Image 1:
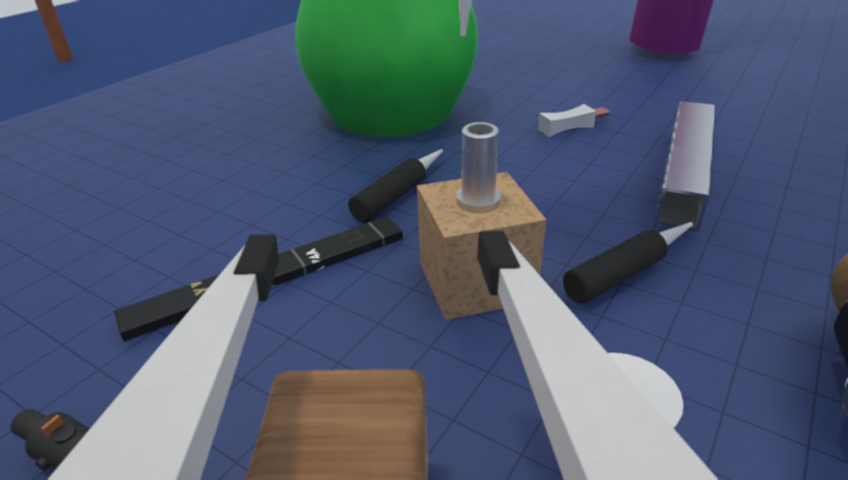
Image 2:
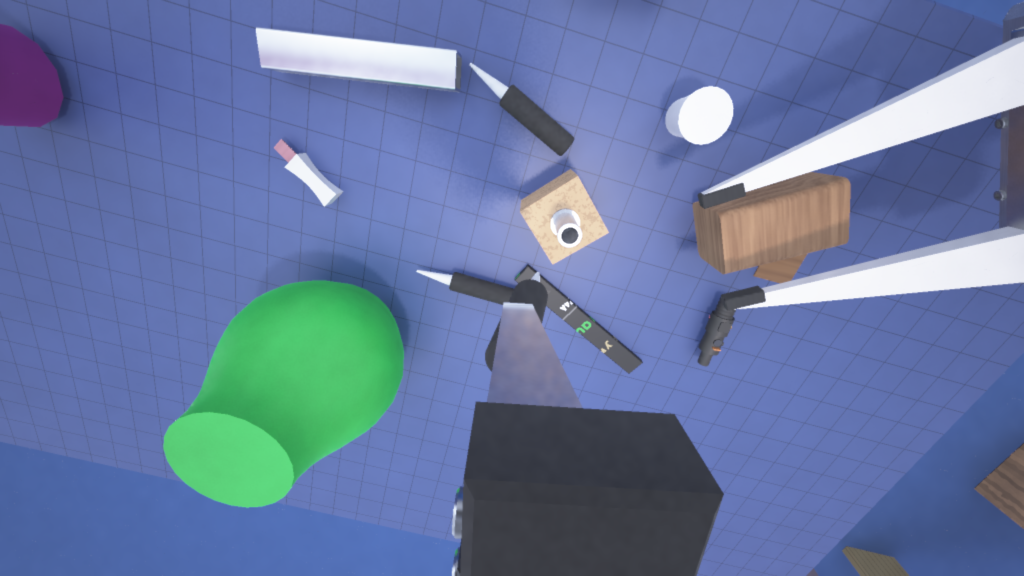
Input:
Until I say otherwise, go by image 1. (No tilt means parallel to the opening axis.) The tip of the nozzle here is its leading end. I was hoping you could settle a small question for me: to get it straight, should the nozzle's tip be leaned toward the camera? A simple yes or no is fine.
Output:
No
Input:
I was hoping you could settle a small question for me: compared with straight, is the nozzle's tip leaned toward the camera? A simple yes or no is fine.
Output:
Yes
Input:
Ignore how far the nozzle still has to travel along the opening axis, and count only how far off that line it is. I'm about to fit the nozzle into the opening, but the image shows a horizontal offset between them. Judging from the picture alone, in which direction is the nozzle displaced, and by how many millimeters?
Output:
Left, 7 mm.
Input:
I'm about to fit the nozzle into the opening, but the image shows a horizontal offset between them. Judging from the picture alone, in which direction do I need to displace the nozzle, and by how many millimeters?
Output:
Right, 7 mm.
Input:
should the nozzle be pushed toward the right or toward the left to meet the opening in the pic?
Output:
toward the right
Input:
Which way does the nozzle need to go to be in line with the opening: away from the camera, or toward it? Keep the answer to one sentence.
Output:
It needs to go toward the camera.
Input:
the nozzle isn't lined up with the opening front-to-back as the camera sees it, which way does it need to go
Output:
forward, toward the camera
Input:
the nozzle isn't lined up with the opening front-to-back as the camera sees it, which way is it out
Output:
back, away from the camera
